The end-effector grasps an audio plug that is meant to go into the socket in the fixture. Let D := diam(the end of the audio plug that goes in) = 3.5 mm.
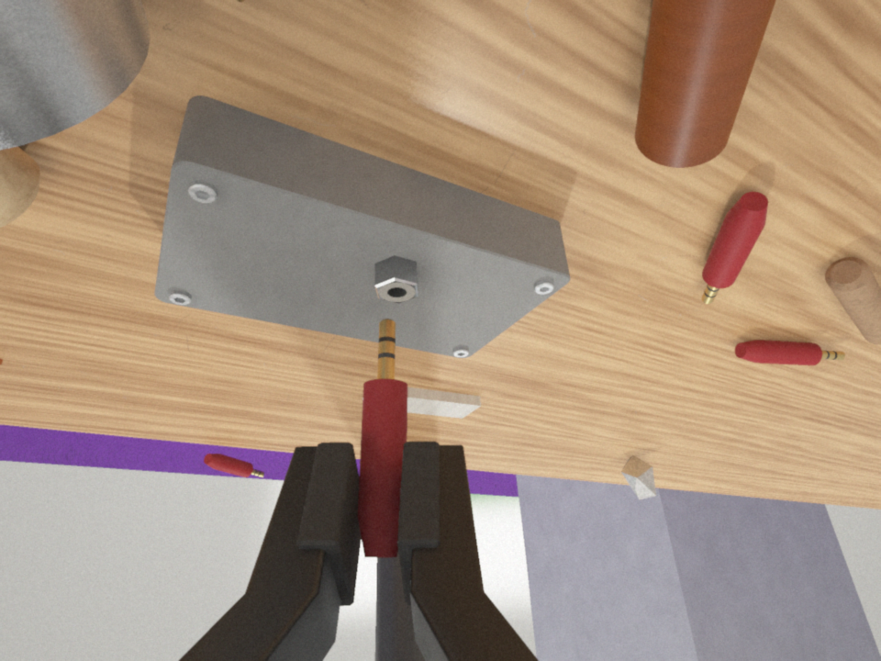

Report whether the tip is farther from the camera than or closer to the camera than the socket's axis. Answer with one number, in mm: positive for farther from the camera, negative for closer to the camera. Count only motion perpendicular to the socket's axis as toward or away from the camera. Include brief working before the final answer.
Tip at (387, 320), socket at (397, 292)
Gap along the axis ≈ 7.6 mm
Pushed straight in, it lands at (387, 290)
Its miss has a component of 2.1 px closer to the camera
Scale that way ≈ 2.43 px/mm
Offset = 2.1 / 2.43 = 0.9 mm
=> -0.9
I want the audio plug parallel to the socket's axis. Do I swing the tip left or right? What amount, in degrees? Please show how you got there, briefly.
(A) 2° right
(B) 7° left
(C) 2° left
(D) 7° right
Tip at (387, 320)
30 mm back along its center line: (383, 466)
If it were straight, that would be at (387, 463)
The difference has a component of 4.7 px left
At about 5.37 px/mm, that's 4.7 / 5.37 = 0.9 mm
Its back end leans asin(0.9 / 30) = 2° that way, so its tip points right
=> C
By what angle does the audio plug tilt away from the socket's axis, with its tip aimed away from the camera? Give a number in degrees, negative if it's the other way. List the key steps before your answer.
Tip at (387, 320)
30 mm back along its center line: (383, 466)
If it were straight, that would be at (387, 463)
The difference has a component of 3.9 px farther from the camera
At about 1.31 px/mm, that's 3.9 / 1.31 = 3.0 mm
Its back end leans asin(3.0 / 30) = 6° that way, so its tip points closer to the camera
=> -6
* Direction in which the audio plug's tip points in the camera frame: [-0.01, -0.93, 0.38]
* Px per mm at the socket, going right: 4.6
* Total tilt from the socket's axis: 6°
